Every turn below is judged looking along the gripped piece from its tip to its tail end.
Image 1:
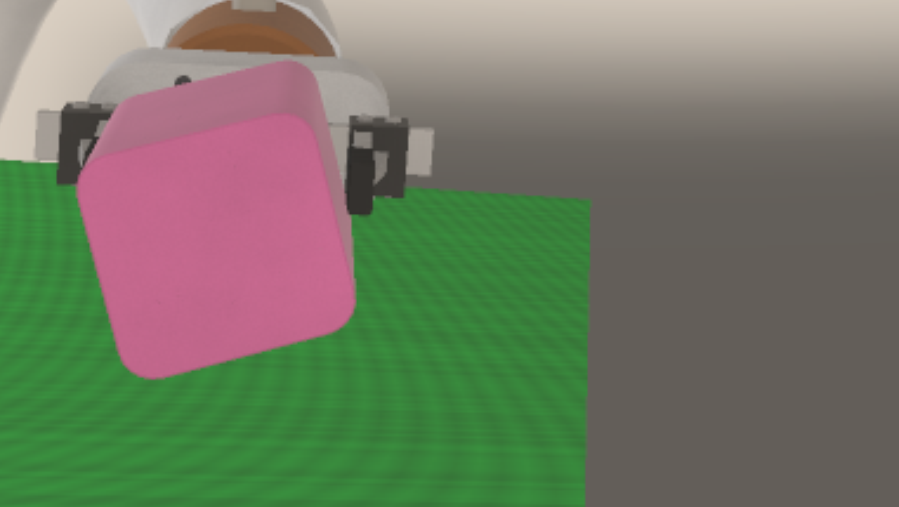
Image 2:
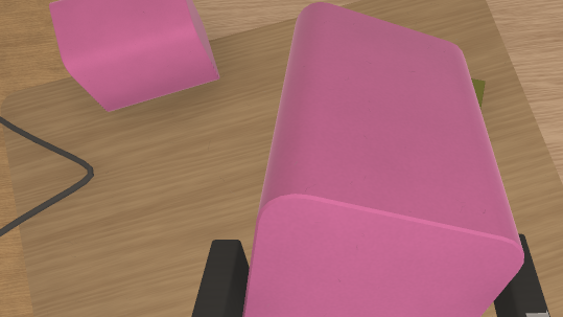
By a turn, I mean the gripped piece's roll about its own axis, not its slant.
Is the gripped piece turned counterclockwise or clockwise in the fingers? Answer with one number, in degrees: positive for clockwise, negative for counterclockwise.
-17

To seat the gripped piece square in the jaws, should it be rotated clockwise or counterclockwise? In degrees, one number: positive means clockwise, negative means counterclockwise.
17
